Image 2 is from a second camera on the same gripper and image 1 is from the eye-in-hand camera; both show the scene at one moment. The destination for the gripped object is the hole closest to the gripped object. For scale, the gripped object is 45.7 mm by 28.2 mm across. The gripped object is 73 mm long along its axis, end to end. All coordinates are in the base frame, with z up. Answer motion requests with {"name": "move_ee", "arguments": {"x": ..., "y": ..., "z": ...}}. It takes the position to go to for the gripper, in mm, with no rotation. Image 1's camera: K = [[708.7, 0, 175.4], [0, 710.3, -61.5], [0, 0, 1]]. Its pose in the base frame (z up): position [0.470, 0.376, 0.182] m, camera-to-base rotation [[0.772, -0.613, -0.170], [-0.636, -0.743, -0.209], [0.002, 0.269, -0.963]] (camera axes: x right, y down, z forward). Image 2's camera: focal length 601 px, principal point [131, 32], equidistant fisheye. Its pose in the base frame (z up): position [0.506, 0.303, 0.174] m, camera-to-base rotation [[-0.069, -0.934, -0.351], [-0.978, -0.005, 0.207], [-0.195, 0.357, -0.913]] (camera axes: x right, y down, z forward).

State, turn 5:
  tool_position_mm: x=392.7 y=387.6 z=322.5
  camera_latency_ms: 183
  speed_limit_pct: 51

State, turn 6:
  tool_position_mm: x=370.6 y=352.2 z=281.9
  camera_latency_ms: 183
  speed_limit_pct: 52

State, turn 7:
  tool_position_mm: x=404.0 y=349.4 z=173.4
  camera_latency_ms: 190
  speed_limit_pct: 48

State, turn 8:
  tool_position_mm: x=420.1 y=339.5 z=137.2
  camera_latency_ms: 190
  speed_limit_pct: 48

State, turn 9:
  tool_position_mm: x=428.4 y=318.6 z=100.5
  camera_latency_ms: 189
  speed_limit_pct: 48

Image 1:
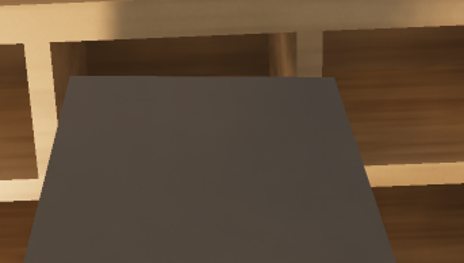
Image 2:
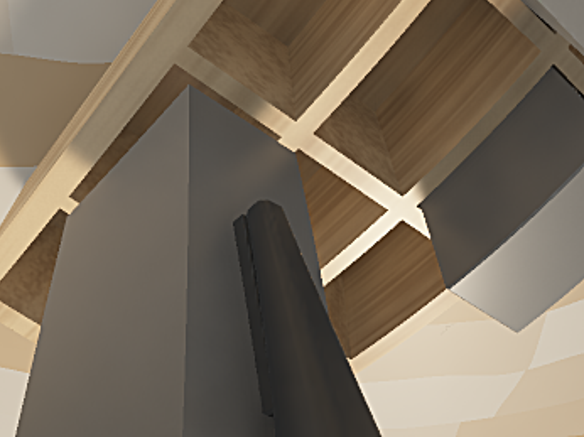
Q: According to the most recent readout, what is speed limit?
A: 48%
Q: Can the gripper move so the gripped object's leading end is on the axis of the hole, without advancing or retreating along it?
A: {"name": "move_ee", "arguments": {"x": 425.4, "y": 321.8, "z": 100.5}}
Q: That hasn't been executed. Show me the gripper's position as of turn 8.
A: x=420.1 y=339.5 z=137.2
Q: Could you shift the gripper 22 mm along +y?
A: {"name": "move_ee", "arguments": {"x": 428.4, "y": 340.6, "z": 100.5}}
